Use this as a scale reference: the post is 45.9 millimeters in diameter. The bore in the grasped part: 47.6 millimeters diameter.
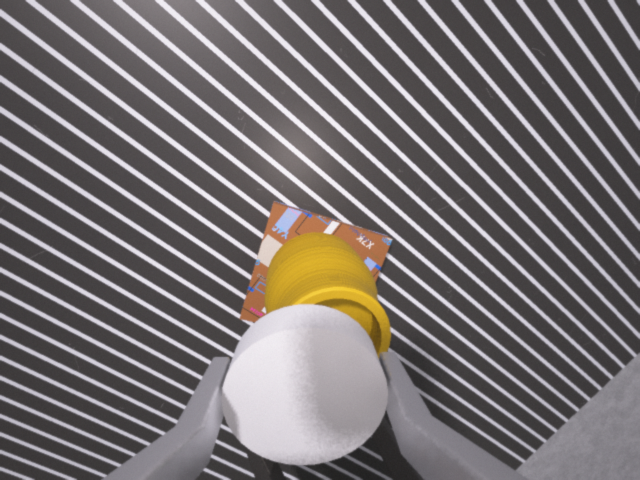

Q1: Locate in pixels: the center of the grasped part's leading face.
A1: [305, 369]

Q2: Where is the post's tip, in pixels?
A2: [334, 342]

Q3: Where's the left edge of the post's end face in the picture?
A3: [278, 356]

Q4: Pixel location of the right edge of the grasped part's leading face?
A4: [376, 355]

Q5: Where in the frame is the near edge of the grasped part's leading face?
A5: [291, 305]

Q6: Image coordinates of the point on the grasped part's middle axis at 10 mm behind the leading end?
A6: [305, 390]

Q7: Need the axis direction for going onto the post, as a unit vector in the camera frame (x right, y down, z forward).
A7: [-0.13, -0.26, 0.96]

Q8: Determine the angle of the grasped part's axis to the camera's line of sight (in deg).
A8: 39 degrees

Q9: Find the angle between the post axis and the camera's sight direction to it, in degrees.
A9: 35 degrees

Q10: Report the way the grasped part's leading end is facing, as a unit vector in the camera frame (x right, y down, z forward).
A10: [-0.05, -0.26, 0.96]

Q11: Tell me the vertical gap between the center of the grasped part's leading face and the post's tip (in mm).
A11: 8 mm

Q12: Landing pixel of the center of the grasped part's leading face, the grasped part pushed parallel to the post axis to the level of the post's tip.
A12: [303, 354]

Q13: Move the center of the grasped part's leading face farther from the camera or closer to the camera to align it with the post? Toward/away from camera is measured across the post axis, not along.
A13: closer

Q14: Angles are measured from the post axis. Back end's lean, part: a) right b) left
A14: b

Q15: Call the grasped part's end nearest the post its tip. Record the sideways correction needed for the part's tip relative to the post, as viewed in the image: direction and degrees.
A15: Left, 4°
